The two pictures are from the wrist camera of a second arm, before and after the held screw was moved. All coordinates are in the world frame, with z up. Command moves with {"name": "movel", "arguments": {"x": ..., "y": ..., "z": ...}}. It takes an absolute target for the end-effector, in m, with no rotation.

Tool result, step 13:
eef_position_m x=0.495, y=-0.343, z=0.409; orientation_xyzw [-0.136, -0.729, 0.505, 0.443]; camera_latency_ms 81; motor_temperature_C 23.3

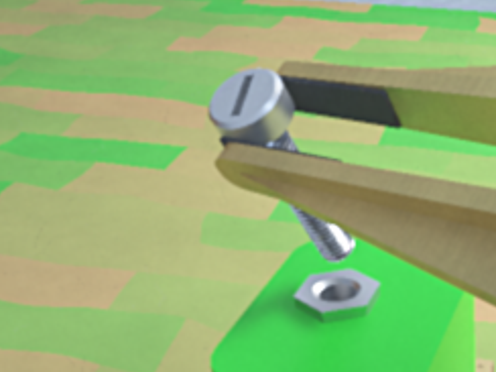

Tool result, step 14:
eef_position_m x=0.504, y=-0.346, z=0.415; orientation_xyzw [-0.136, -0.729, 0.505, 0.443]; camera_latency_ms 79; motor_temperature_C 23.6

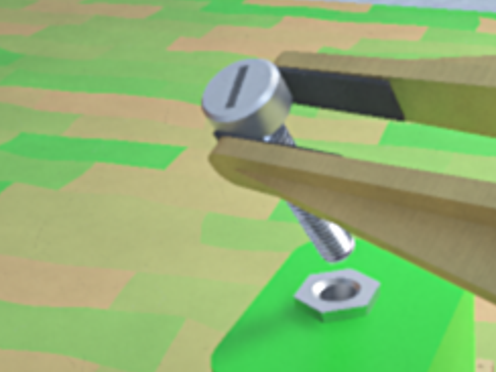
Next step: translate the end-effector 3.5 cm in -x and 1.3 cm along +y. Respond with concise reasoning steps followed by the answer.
Now at x=0.504, y=-0.346, z=0.415
Move by x=-0.035, y=0.013, z=0.000
x: 0.504 - 0.035 = 0.469
y: -0.346 + 0.013 = -0.333
z: 0.415 + 0.000 = 0.415
Answer: {"name": "movel", "arguments": {"x": 0.469, "y": -0.333, "z": 0.415}}

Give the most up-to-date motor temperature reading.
23.6 C

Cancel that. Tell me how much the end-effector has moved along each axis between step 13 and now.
x=0.009, y=-0.003, z=0.006
